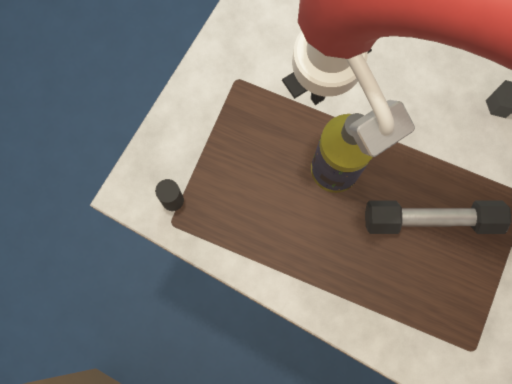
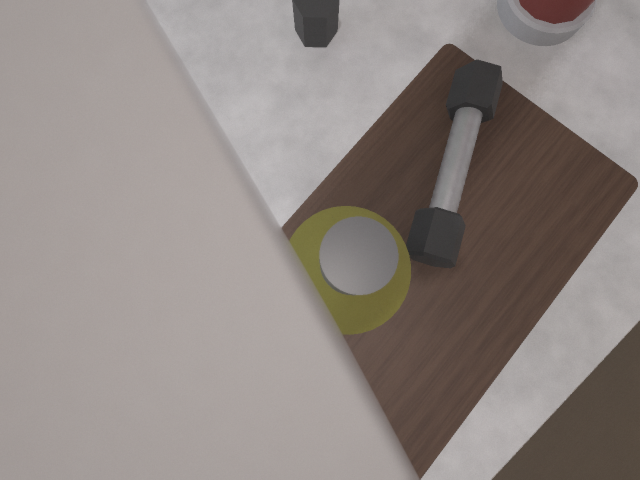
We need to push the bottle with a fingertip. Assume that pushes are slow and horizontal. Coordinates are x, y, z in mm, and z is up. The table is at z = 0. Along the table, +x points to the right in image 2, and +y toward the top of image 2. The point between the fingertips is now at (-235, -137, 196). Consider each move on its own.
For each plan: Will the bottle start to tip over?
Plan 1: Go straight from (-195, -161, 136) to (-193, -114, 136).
Yes
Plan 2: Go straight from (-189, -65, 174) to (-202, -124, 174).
Yes
